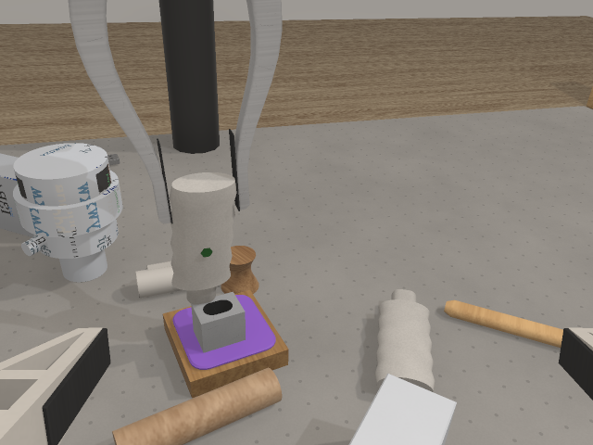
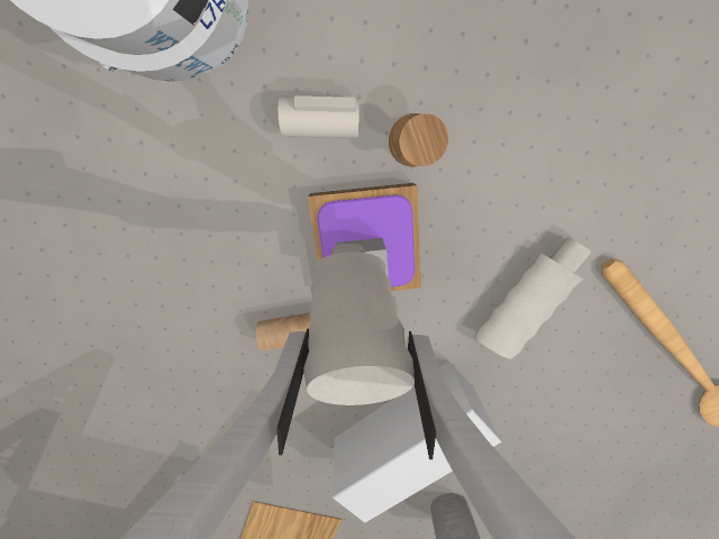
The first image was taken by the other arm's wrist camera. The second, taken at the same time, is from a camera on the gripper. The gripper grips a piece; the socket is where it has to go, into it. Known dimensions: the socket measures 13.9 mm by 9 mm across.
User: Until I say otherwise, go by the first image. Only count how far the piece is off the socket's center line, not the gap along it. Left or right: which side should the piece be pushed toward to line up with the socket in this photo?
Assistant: right

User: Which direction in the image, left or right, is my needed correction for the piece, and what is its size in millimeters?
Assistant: Right, 7 mm

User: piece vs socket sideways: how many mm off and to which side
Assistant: 7 mm, left

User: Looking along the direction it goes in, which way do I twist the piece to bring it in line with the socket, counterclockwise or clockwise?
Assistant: Twist it 4° counterclockwise.

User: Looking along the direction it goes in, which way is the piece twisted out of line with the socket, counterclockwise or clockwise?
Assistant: It's twisted 4° clockwise out of line.

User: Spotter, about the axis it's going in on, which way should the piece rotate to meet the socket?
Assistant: Counterclockwise

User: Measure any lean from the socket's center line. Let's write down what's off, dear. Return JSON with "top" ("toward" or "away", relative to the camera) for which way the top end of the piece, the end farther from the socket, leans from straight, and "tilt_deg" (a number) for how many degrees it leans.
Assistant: {"top": "toward", "tilt_deg": 9}

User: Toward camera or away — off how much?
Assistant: 7 mm away from the camera.

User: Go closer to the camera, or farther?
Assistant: Closer.

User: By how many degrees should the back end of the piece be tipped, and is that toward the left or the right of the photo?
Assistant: 4°, toward the left.

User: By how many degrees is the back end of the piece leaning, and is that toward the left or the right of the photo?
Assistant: 4°, toward the right.

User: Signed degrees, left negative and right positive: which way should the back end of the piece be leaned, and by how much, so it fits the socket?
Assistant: -4°
